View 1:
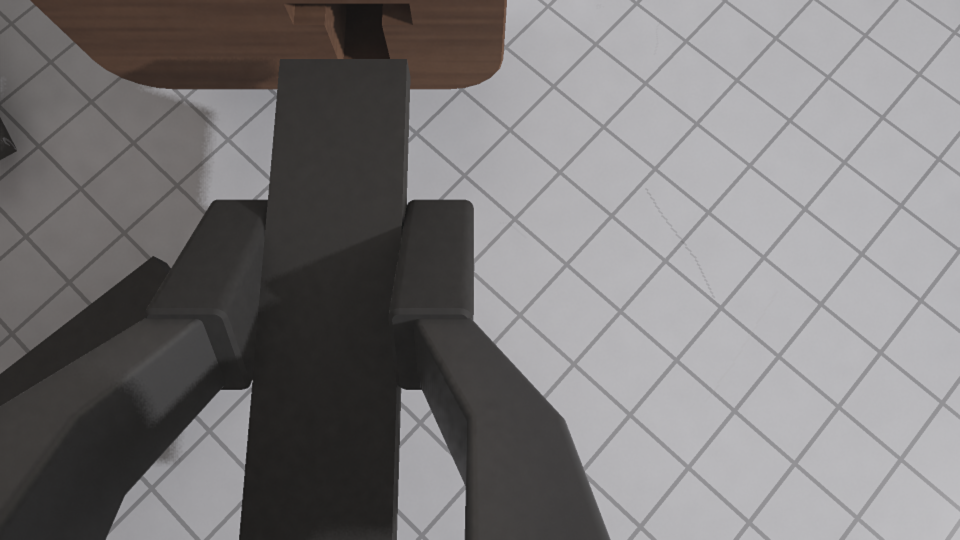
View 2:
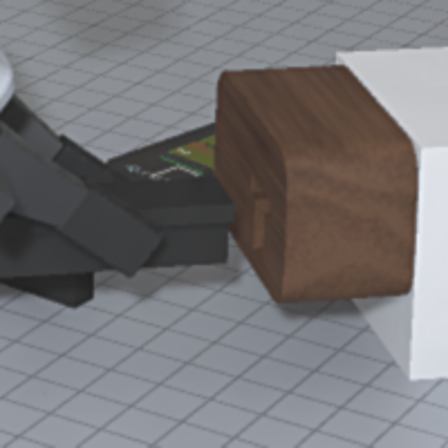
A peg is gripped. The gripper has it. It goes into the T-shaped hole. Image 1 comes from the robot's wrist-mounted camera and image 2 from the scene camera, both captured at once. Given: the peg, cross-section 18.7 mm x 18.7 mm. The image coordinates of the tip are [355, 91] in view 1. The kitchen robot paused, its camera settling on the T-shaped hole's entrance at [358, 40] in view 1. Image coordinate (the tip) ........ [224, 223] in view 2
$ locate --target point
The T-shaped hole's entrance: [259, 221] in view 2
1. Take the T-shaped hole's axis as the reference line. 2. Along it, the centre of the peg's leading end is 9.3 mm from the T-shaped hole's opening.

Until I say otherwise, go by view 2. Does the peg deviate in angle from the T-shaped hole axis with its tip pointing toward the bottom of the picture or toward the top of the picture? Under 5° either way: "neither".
neither

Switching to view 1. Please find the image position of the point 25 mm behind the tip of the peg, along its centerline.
[347, 240]

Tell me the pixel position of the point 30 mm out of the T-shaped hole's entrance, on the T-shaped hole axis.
[349, 213]

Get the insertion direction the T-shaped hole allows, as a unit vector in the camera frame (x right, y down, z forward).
[0.00, -0.97, 0.24]

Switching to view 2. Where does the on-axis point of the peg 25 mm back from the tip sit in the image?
[130, 229]

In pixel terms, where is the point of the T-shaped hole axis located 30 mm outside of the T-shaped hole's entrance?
[146, 228]

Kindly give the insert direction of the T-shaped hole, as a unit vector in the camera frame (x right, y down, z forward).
[0.99, -0.04, 0.15]

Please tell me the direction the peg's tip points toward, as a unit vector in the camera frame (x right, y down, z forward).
[0.99, -0.04, 0.15]

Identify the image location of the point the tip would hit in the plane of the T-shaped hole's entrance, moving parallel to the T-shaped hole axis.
[259, 221]

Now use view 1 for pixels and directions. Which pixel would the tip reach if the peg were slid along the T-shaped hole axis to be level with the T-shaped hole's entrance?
[358, 40]
